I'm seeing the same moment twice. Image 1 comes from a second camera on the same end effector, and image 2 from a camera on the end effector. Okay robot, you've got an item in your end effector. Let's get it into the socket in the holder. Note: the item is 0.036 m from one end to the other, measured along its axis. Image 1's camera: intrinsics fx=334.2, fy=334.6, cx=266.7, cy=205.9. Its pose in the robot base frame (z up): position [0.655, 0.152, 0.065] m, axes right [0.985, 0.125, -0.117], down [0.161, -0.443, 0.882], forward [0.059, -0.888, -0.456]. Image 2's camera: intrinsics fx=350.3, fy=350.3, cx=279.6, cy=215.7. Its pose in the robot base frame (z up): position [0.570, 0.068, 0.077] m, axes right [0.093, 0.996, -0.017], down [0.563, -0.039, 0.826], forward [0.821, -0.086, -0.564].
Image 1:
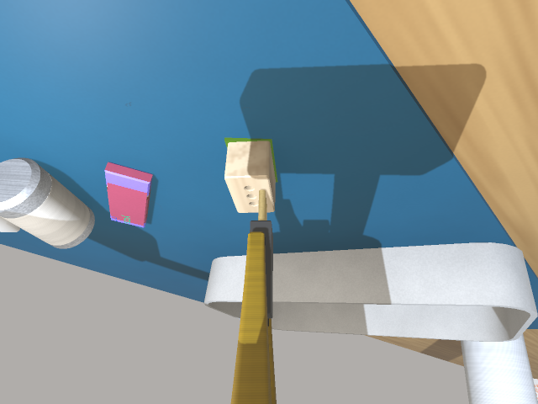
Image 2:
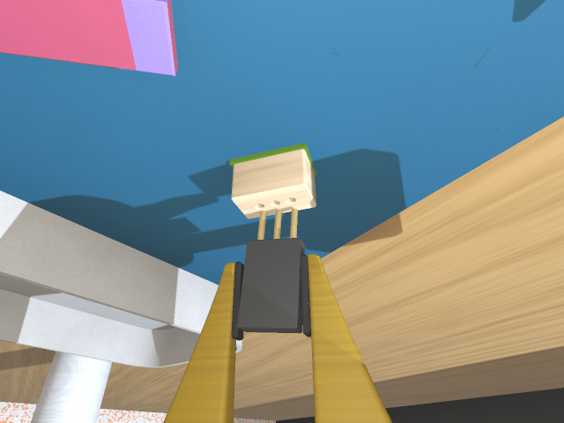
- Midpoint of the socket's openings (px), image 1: [251, 196]
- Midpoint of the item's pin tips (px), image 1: [263, 198]
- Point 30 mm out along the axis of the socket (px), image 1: [246, 289]
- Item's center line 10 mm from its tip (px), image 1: [262, 227]
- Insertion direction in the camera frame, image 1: [0.03, -0.88, 0.47]
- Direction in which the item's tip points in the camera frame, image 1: [0.01, -0.92, 0.39]
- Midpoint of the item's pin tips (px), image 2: [278, 211]
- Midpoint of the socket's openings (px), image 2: [274, 203]
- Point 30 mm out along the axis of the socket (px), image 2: [274, 301]
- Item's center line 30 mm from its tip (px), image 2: [271, 307]
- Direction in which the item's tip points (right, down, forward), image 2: [0.07, -0.88, 0.46]
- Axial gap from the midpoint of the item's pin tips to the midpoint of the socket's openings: 0.6 mm
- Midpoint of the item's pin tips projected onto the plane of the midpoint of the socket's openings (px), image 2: [278, 209]
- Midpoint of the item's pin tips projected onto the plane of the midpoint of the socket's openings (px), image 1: [263, 196]

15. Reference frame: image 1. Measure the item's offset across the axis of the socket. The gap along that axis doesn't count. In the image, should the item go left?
Yes

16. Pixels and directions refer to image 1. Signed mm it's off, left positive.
-3.8 mm

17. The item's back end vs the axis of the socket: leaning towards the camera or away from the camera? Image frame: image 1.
Away

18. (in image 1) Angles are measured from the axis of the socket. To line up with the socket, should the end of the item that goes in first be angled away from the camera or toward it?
away

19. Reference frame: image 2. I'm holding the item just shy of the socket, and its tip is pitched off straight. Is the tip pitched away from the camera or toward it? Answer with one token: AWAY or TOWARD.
TOWARD
